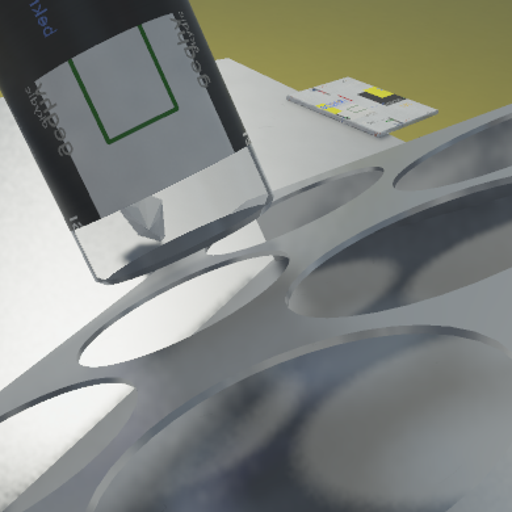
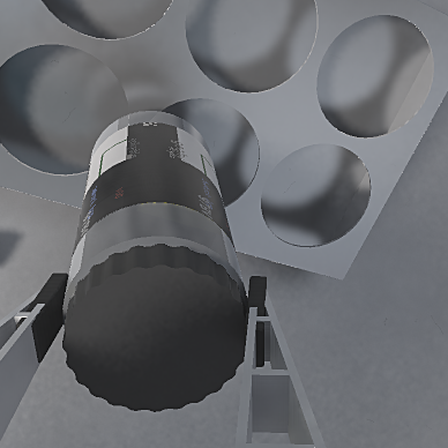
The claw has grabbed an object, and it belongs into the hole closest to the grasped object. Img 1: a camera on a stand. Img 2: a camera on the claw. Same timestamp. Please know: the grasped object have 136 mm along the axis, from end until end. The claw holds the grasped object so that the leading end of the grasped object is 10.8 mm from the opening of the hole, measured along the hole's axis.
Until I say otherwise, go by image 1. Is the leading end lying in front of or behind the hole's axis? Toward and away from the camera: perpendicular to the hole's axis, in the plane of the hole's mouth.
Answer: behind
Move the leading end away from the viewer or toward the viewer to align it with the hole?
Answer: toward
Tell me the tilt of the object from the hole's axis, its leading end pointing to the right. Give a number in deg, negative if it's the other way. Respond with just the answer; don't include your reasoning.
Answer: -1.0
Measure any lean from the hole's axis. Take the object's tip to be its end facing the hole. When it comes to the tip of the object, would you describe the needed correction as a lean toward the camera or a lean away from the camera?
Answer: Away
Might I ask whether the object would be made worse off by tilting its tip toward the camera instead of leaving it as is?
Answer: Yes
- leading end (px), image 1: (185, 244)
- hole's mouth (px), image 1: (179, 305)
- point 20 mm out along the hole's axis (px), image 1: (147, 240)
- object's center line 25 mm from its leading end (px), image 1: (149, 167)
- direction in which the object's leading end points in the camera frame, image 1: [0.44, 0.88, 0.16]
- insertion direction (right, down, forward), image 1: [0.45, 0.87, 0.21]
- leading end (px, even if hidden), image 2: (152, 167)
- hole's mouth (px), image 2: (199, 159)
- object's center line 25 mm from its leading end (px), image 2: (153, 188)
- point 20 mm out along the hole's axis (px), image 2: (204, 174)
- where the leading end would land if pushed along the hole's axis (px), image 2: (151, 159)
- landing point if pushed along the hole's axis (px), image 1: (200, 275)
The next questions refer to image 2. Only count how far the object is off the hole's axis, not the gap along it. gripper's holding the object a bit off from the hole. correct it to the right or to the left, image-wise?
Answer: to the right
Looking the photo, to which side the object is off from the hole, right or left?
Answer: Left
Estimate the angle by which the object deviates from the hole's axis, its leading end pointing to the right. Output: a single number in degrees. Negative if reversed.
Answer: +2.8
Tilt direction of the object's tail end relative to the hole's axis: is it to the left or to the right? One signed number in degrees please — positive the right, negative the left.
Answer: -2.8
